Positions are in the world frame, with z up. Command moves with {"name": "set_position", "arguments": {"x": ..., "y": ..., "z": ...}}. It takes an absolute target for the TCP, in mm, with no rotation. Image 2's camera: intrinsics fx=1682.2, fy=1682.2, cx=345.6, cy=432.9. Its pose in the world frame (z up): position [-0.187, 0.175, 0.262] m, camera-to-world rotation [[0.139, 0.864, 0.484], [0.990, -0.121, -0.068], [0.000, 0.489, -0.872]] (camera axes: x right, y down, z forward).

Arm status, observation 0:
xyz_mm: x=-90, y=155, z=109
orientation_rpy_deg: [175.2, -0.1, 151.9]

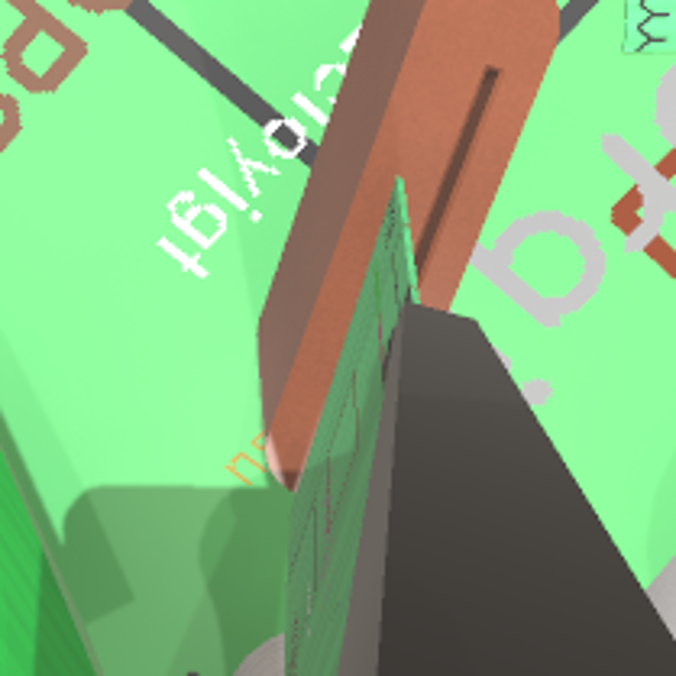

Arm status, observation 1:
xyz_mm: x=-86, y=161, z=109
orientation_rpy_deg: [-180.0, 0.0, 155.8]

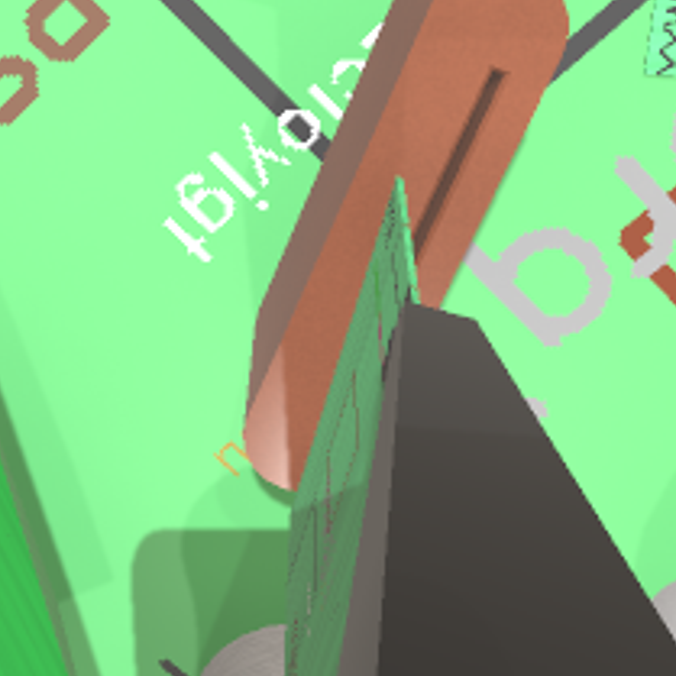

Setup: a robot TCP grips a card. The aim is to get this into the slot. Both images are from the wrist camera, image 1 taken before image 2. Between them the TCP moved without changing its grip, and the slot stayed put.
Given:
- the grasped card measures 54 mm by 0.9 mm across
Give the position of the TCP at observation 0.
x=-90, y=155, z=109
